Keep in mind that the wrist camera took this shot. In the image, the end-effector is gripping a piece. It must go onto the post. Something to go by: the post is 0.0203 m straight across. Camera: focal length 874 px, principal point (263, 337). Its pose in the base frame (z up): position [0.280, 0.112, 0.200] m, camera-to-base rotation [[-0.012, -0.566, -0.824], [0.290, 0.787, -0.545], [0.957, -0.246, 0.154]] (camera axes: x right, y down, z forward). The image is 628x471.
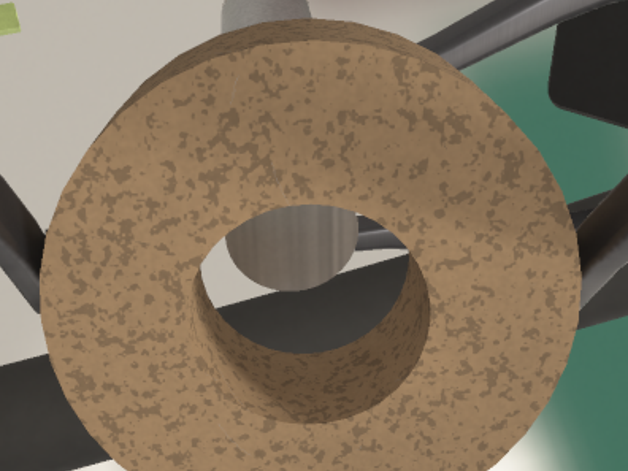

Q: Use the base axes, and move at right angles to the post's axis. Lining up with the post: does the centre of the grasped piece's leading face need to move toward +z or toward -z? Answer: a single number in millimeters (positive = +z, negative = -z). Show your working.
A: Move to the right ≈ -1.2 mm, along [0.10, 0.22, 0.97]
Move further from the camera ≈ 2.9 mm, along [-0.92, 0.38, 0.01]
z: -1.2 × 0.97 + 2.9 × 0.01 = -1.1 mm
So: -1.1
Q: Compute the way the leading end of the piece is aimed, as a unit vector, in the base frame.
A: [-0.48, -0.84, 0.26]
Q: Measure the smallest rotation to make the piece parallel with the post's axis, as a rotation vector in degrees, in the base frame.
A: [2, 1, 7]
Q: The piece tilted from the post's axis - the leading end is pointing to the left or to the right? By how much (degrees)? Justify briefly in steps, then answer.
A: Leading end at (304, 261)
10 mm back along its center line: (306, 290)
If it were straight, that would be at (309, 299)
The difference has a component of 2.1 px to the left
At about 7.91 px/mm, that's 2.1 / 7.91 = 0.3 mm
Its back end leans asin(0.3 / 10) = 2° that way, so its leading end points to the right
So: right, 2 deg
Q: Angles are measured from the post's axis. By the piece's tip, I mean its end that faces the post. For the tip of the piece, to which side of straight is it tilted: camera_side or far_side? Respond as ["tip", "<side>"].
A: ["tip", "far_side"]
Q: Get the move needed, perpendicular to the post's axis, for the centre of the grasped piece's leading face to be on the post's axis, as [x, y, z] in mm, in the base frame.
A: [-2.8, 0.8, -1.2]
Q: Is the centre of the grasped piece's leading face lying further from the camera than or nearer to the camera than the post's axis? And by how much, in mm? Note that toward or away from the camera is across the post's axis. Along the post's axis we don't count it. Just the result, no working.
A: nearer, 2.9 mm
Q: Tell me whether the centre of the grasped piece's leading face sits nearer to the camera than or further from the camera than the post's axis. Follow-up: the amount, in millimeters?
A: nearer, 2.9 mm
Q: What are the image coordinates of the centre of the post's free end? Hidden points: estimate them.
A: (291, 233)
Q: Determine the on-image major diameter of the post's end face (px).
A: 134 px
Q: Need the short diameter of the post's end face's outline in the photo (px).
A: 119 px
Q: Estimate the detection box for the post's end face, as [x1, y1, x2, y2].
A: [225, 171, 358, 291]
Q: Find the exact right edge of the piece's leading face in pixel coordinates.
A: (537, 232)
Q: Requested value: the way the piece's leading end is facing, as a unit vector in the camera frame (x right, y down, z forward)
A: [0.02, -0.45, 0.89]
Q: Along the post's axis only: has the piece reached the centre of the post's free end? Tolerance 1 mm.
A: no
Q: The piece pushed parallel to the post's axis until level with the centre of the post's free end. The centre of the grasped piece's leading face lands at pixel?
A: (297, 215)
